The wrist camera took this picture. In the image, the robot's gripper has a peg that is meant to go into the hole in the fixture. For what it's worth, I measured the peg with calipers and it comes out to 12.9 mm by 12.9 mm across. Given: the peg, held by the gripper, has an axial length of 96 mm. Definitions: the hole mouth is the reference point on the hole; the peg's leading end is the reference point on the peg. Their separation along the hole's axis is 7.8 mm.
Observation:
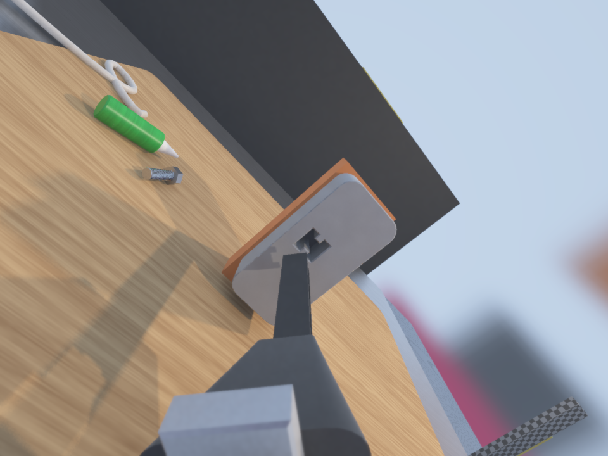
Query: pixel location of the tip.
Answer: (296, 264)

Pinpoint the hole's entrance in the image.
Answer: (311, 245)

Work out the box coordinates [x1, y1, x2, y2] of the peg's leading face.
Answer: [283, 252, 308, 275]

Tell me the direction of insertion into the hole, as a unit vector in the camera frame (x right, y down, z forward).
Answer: [0.00, -0.31, 0.95]

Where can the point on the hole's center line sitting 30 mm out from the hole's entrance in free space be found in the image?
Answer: (313, 268)

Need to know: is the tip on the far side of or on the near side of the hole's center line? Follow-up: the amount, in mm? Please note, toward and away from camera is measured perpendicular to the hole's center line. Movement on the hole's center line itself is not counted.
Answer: far side, 8.0 mm

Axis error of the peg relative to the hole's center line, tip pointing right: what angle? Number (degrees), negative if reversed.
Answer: -0.6

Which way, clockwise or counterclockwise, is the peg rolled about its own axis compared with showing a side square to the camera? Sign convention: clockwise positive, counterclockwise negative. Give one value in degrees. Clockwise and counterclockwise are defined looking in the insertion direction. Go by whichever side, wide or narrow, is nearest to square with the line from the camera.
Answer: -8.6

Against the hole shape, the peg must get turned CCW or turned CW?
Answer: CCW

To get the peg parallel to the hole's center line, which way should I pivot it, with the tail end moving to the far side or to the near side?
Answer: near side

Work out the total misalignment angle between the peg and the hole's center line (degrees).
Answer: 2.0°
